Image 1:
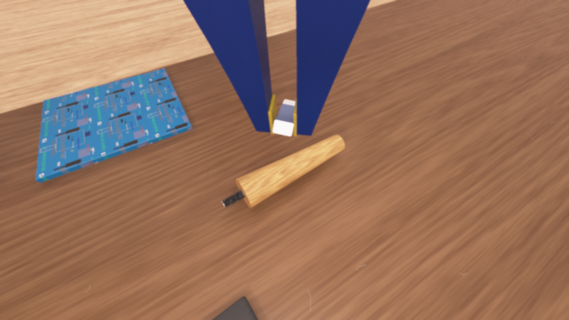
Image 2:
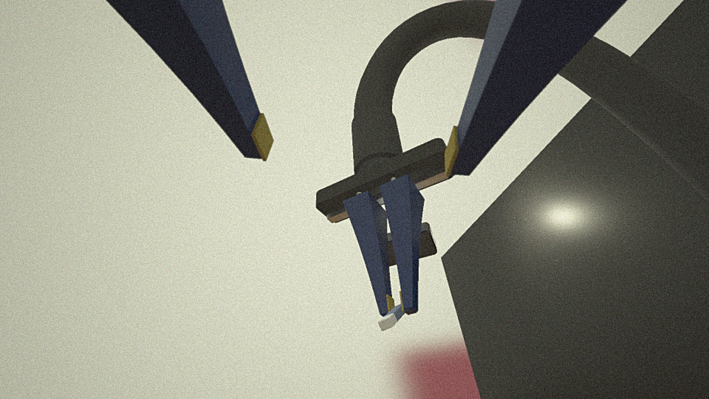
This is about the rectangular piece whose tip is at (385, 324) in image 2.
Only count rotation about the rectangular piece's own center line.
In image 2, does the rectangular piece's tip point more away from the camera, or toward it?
toward
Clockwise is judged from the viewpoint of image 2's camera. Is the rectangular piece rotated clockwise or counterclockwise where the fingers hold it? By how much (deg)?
counterclockwise, 8.2°
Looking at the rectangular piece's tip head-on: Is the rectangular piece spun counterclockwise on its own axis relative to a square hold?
yes
